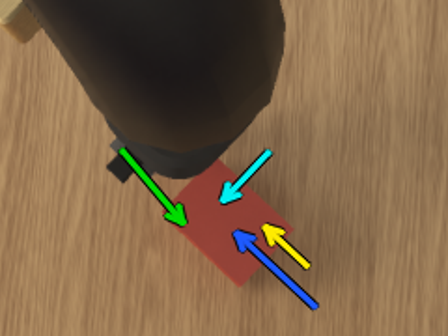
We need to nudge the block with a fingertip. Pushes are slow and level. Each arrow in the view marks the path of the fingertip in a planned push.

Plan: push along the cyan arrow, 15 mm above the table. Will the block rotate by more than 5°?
Yes
